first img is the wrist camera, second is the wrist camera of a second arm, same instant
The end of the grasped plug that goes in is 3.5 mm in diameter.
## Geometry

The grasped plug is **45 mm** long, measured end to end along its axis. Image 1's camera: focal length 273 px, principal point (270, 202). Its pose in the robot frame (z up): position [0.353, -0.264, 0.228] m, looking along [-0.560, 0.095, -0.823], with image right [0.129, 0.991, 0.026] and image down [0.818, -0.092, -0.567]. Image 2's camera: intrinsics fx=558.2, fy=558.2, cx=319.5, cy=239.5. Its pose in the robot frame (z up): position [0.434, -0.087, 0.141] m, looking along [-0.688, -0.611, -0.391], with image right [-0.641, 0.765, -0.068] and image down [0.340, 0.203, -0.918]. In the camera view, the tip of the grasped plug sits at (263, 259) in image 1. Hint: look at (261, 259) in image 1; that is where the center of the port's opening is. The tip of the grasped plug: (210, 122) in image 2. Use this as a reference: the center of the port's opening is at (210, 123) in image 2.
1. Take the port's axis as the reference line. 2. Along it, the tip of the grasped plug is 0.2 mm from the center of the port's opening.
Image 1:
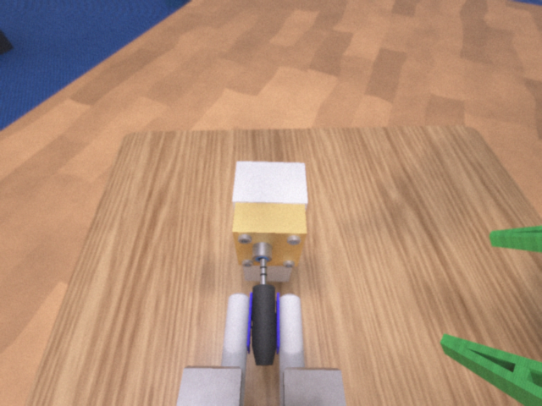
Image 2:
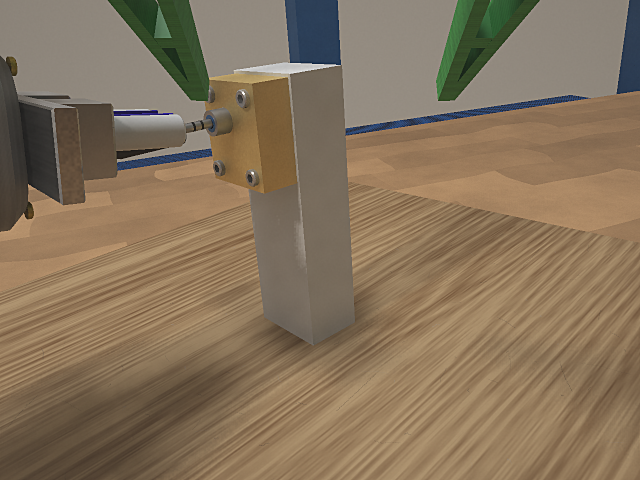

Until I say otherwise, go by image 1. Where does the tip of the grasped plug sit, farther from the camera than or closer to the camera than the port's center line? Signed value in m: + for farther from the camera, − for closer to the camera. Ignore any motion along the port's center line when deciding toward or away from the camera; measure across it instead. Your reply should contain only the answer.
-0.0004
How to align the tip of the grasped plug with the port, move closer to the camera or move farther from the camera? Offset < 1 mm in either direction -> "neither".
neither
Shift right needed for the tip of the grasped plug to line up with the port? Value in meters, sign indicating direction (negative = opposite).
-0.0007
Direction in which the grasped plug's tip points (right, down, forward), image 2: [0.72, -0.32, 0.62]
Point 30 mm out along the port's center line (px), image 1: (259, 324)
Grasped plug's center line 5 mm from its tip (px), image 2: (199, 125)
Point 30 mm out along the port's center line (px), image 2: (136, 139)
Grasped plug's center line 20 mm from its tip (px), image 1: (263, 301)
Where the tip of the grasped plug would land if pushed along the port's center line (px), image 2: (211, 122)
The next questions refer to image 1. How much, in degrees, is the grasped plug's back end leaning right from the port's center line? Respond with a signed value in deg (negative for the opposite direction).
2
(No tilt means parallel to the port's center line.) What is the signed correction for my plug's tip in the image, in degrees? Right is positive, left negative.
2°
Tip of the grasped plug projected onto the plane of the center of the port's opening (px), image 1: (263, 258)
